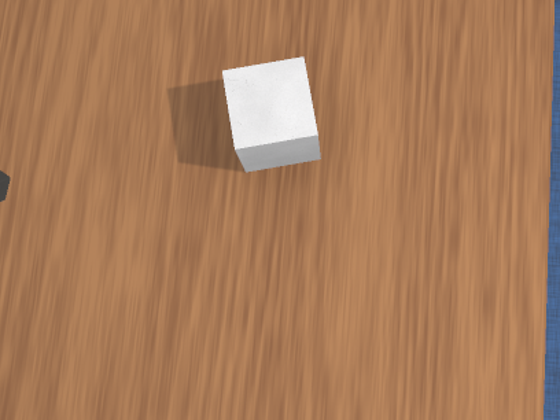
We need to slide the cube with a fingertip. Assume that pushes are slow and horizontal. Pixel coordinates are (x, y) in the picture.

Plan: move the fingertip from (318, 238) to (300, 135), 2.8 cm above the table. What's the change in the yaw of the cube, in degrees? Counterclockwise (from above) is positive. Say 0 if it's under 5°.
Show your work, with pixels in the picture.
In the picture, it goes mostly up.
The center of mass is at (273, 116). Projected to the push's height, it's at (272, 112).
The push's line passes right of the center of mass.
Pushing up, right of the center of mass, turns it counterclockwise.
Answer: 13
